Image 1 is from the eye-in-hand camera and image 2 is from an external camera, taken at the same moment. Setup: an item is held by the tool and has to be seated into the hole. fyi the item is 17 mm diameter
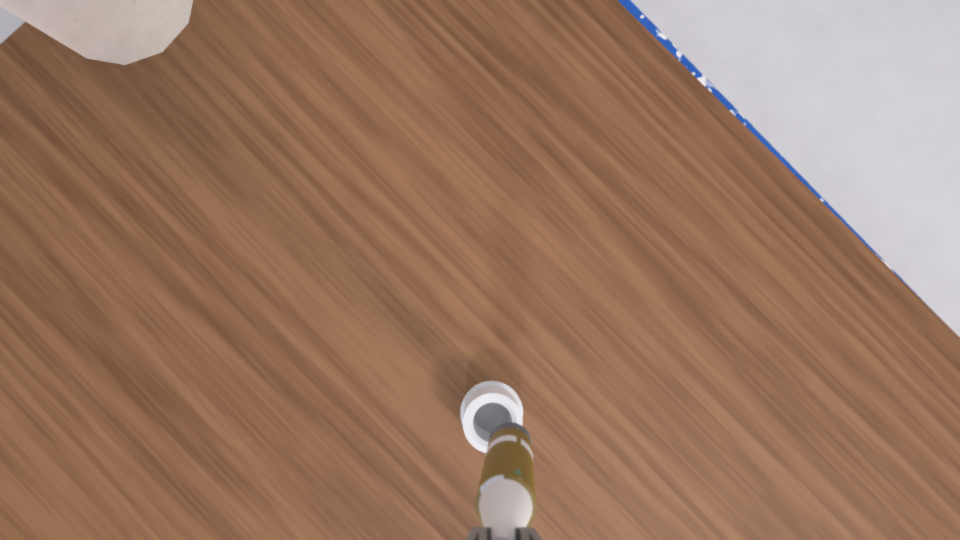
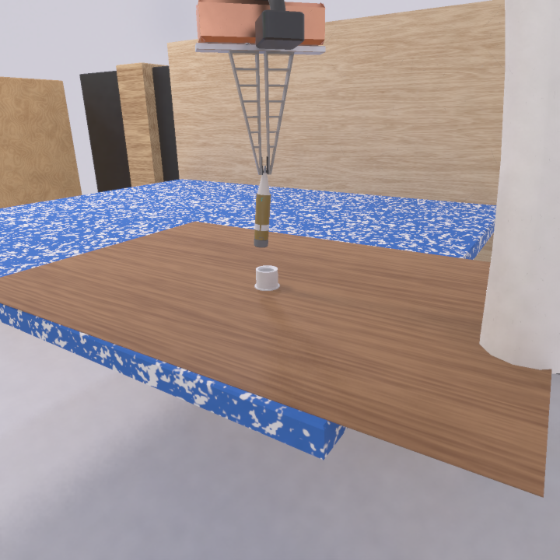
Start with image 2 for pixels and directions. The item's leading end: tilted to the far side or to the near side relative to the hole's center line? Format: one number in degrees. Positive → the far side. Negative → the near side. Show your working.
If it were straight, the item would be seen about 74° from end-on
It's seen about 75° from end-on
Its back end leans 75 - 74 = 1° to the far side, so its leading end points to the near side
So: -1
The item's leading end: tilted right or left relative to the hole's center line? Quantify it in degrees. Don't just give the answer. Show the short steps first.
Leading end at (260, 246)
50 mm back along its center line: (263, 204)
If it were straight, that would be at (259, 204)
The difference has a component of 3.4 px right
At about 0.86 px/mm, that's 3.4 / 0.86 = 4.0 mm
Its back end leans asin(4.0 / 50) = 5° that way, so its leading end points left
So: left, 5 degrees
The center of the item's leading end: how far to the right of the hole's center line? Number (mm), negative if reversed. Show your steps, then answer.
Leading end at (260, 246), hole at (266, 268)
Gap along the axis ≈ 29.3 mm
Pushed straight in, it lands at (261, 269)
Its miss has a component of 5.1 px left
Scale that way ≈ 0.82 px/mm
Offset = 5.1 / 0.82 = 6.2 mm
So: -6.2
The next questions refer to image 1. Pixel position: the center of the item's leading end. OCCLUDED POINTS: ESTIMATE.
(510, 443)
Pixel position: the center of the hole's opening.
(492, 423)
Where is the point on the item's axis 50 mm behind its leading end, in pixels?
(506, 489)
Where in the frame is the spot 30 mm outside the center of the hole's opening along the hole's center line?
(494, 441)
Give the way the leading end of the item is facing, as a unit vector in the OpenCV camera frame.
[0.07, 0.06, 1.00]
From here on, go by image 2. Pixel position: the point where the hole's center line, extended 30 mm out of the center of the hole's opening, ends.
(266, 245)
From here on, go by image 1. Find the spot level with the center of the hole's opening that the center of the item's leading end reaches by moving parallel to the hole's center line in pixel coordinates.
(506, 425)
